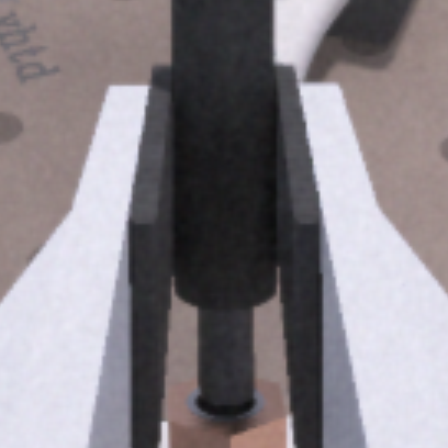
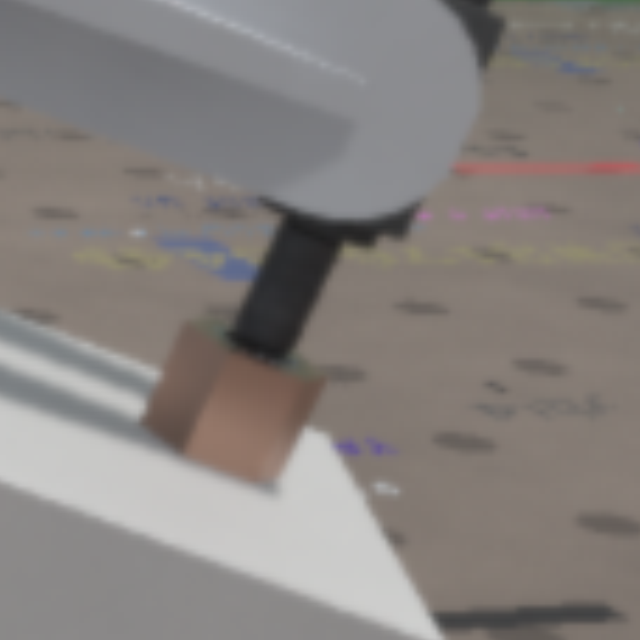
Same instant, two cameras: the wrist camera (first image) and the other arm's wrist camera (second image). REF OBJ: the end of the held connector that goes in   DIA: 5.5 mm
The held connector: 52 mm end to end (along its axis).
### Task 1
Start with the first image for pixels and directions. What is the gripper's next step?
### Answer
It's lined up and straight, so guide it straight in.
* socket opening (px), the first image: [225, 401]
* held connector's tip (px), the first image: [226, 399]
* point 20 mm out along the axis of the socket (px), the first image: [223, 197]
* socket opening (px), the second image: [257, 347]
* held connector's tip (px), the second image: [259, 346]
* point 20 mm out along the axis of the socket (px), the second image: [363, 120]
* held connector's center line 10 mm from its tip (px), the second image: [311, 234]
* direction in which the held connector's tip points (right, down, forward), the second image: [-0.36, 0.87, 0.35]
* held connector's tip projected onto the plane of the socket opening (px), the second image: [258, 348]
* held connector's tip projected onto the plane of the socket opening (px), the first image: [226, 401]
